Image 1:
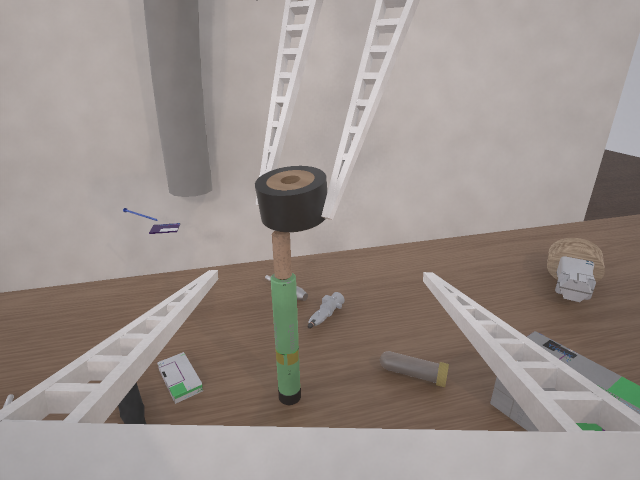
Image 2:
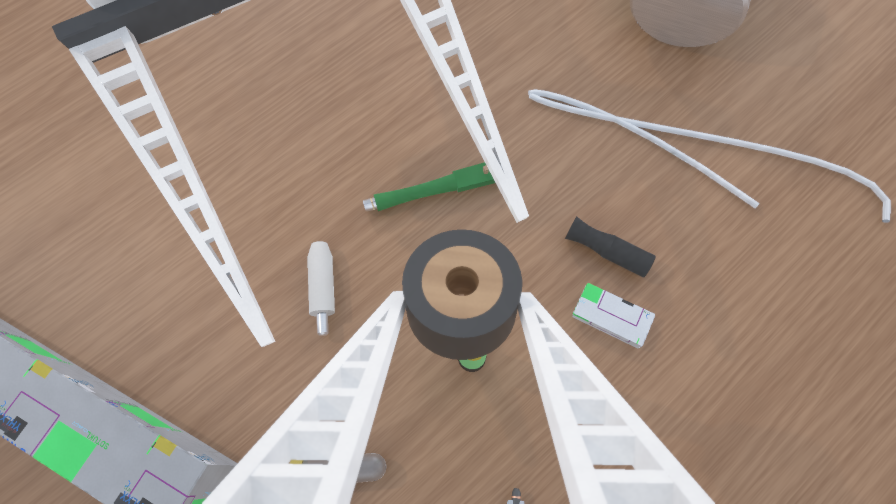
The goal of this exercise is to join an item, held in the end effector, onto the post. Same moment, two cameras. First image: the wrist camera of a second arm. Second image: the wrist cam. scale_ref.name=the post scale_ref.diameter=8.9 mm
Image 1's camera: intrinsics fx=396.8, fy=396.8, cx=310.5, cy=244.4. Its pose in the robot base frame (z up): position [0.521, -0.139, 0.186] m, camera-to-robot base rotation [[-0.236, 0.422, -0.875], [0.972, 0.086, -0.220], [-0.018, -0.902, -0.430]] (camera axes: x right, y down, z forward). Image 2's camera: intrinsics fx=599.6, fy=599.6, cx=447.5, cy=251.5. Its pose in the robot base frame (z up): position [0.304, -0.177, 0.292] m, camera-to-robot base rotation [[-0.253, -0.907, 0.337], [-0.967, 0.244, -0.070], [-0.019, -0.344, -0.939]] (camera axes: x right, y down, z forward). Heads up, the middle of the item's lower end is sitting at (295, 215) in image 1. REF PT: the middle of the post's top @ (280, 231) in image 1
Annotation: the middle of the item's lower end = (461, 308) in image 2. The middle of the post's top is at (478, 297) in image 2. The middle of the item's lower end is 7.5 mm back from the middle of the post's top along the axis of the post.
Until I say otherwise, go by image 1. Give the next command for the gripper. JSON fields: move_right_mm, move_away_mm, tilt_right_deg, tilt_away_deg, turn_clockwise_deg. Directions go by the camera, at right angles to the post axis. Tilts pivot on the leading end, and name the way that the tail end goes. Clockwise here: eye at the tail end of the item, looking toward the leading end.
{"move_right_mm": -7.5, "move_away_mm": -1.9, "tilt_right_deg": 5, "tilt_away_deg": 7, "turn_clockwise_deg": 0}
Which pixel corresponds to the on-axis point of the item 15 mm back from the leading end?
(291, 187)
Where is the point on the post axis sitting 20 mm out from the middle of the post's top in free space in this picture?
(278, 192)
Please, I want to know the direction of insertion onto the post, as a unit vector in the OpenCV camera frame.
[0.02, 0.90, 0.43]
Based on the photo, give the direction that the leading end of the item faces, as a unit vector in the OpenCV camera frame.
[0.10, 0.83, 0.54]
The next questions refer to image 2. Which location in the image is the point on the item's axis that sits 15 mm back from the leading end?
(462, 286)
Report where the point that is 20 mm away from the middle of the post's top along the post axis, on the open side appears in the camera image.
(480, 278)
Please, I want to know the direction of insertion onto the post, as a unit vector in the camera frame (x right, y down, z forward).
[0.02, 0.34, 0.94]
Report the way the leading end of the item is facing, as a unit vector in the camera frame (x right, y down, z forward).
[0.01, 0.48, 0.88]
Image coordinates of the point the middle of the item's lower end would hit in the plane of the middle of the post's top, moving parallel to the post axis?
(461, 314)
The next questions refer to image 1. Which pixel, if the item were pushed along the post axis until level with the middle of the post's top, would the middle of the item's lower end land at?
(295, 229)
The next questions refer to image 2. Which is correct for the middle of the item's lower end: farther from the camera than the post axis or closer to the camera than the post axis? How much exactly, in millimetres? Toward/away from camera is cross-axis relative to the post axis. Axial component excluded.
Closer, 5.9 mm
